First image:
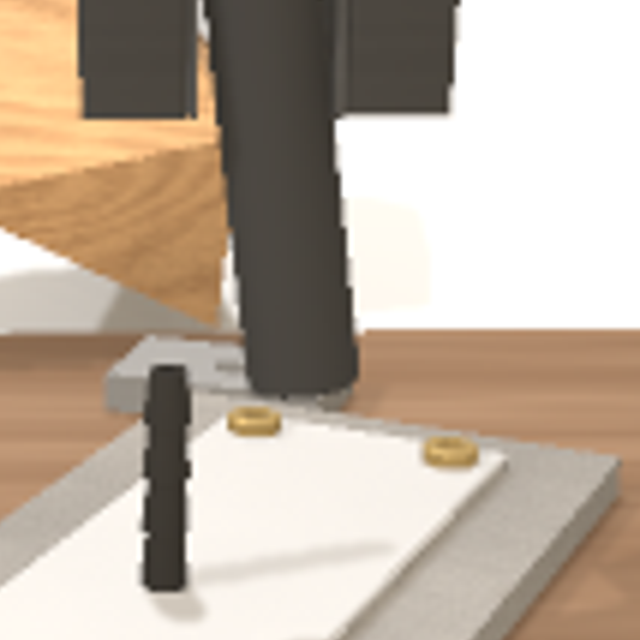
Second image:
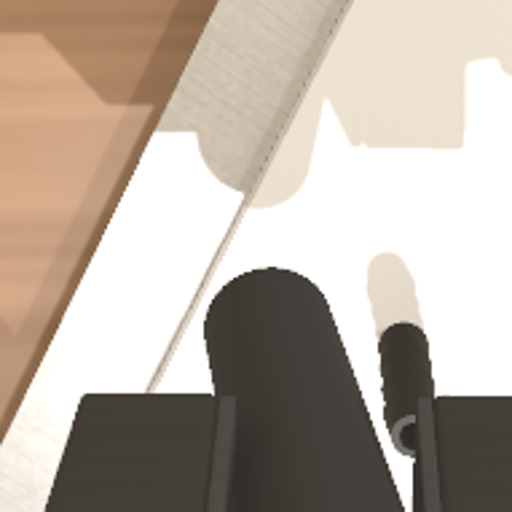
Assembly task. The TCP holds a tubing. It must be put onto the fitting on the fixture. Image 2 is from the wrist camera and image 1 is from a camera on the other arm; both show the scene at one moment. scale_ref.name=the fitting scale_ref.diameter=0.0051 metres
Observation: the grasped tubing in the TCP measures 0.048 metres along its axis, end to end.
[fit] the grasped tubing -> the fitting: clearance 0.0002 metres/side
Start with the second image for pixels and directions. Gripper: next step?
Tilt the tubing's back end 8° to the left and 4° toward the viewer, pivoting on its leading end. Shift the tubing 12 mm to the right and 11 mm away from the viewer. Then push it straight on.
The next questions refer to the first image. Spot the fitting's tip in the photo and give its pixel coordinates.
x=168, y=369
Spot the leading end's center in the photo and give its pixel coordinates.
x=304, y=383
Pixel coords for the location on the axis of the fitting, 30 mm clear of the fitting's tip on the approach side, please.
x=174, y=73
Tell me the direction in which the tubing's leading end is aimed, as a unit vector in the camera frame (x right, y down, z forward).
[0.15, 0.94, 0.30]
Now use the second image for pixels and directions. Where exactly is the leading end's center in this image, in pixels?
x=268, y=327
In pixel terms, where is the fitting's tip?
x=413, y=436
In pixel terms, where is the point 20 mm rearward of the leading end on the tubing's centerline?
x=296, y=429
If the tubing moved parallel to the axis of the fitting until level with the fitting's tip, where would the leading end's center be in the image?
x=269, y=319
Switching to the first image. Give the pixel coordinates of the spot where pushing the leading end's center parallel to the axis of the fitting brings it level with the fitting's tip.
x=303, y=403
